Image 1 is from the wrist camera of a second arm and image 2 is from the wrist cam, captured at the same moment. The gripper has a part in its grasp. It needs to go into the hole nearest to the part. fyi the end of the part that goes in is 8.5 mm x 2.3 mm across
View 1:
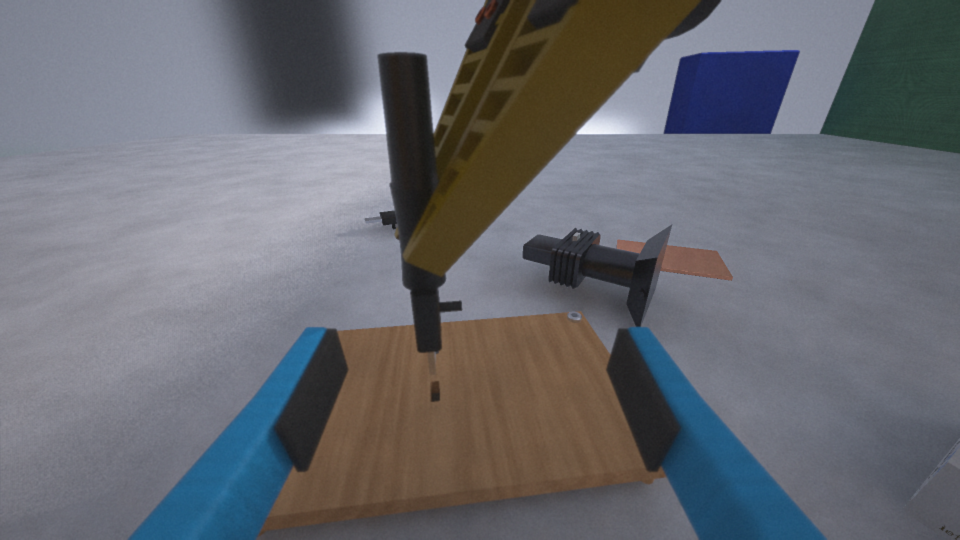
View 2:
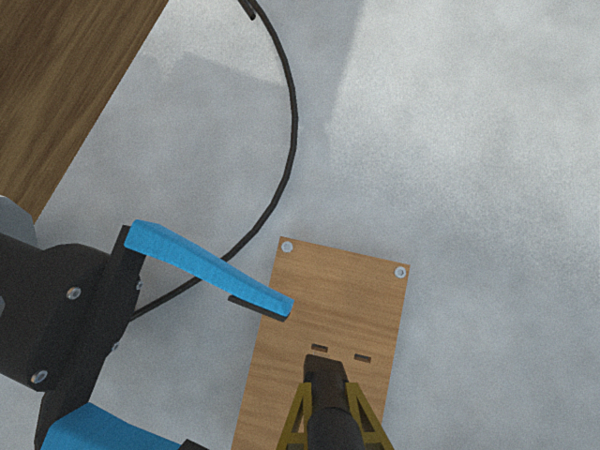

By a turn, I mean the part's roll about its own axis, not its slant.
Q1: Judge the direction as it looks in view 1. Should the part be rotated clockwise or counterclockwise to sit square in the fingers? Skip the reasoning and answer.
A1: Counterclockwise

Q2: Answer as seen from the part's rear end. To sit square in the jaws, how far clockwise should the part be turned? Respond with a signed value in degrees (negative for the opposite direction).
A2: -13

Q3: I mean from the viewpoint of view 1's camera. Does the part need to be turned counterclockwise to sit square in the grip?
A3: Yes

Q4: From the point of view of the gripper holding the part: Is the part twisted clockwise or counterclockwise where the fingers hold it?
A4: Clockwise
